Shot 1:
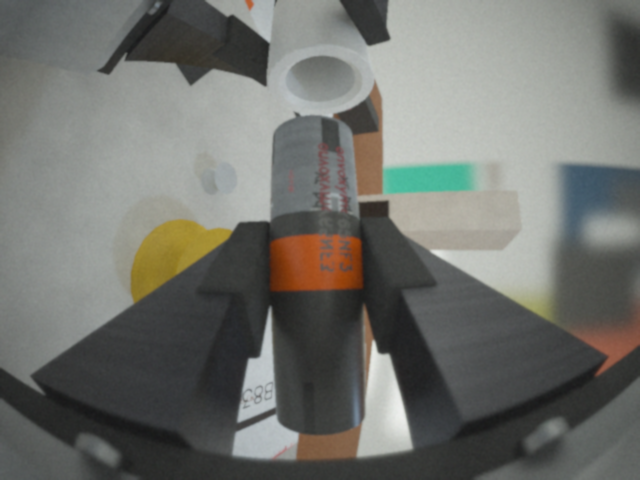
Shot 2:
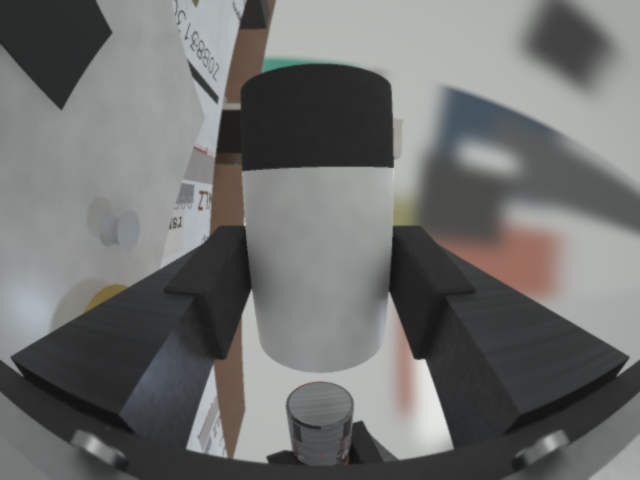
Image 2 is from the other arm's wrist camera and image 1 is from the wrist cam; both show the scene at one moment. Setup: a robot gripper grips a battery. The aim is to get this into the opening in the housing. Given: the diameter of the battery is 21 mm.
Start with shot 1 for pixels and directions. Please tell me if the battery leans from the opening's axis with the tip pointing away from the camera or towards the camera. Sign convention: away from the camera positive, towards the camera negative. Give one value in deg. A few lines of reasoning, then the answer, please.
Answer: If it were straight, the battery would be seen about 58° from end-on
It's seen about 57° from end-on
Its back end leans 58 - 57 = 1° towards the camera, so its tip points away from the camera
=> 1
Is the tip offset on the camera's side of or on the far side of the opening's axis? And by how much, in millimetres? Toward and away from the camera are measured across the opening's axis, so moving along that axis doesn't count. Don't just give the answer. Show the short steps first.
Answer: Shot 1: tip at (312, 137), opening at (320, 85)
Shot 2: tip at (319, 402), opening at (321, 332)
Let g be the gap along the axis, d the offset away from shot 1's camera, and s the offset to the right in shot 1
s ≈ -3.5 mm
In shot 1 it looks 13.9 mm out along the axis: 0.73 g + 0.68 d + 0.02 s = 13.9
In shot 2 it looks 22.6 mm out along the axis: 0.83 g - 0.51 d - 0.25 s = 22.6
Solving: g = 23.4 mm, d = -4.6 mm
=> 4.6 mm to the camera's side
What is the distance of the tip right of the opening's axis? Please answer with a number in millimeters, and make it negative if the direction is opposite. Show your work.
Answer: Tip at (312, 137), opening at (320, 85)
Gap along the axis ≈ 23.5 mm
Pushed straight in, it lands at (309, 75)
Its miss has a component of 11.0 px left
Scale that way ≈ 3.19 px/mm
Offset = 11.0 / 3.19 = 3.4 mm
=> -3.4
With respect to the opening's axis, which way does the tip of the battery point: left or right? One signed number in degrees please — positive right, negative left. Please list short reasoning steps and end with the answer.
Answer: Tip at (312, 137)
50 mm back along its center line: (318, 336)
If it were straight, that would be at (322, 335)
The difference has a component of 4.3 px left
At about 4.39 px/mm, that's 4.3 / 4.39 = 1.0 mm
Its back end leans asin(1.0 / 50) = 1° that way, so its tip points right
=> 1
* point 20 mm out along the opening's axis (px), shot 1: (324, 135)
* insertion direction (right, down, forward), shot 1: [-0.05, -0.98, 0.18]
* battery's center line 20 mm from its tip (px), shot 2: (320, 438)
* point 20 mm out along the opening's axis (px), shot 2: (322, 382)
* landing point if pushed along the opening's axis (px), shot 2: (317, 344)
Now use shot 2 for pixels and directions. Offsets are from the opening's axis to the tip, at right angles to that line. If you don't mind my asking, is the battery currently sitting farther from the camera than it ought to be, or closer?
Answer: closer
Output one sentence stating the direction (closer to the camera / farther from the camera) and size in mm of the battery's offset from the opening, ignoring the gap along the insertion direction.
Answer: The battery is 5.7 mm closer to the camera.
